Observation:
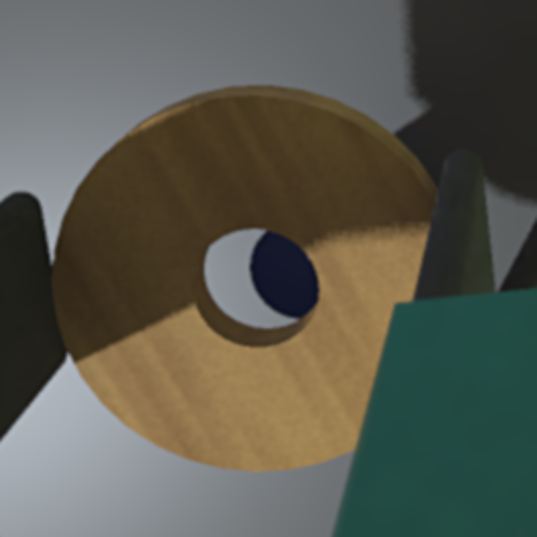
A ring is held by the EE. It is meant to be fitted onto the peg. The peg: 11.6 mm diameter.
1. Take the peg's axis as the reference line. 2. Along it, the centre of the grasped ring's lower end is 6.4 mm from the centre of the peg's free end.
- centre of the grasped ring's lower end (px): (266, 271)
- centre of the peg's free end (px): (300, 269)
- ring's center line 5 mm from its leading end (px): (257, 287)
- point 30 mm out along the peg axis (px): (205, 361)
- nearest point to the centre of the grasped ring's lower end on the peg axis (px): (283, 286)
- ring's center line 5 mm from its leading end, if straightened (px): (251, 284)

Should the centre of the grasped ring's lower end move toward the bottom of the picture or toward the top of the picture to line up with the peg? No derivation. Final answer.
down

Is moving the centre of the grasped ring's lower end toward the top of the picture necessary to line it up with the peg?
no

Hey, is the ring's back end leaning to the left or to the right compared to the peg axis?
right

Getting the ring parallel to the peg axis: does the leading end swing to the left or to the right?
right

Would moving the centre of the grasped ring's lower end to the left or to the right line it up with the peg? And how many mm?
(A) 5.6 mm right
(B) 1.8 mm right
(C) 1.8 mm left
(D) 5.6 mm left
B

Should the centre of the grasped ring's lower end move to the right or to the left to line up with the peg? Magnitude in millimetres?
1.8 mm right

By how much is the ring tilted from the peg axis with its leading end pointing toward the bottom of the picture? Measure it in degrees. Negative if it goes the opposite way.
-3.5
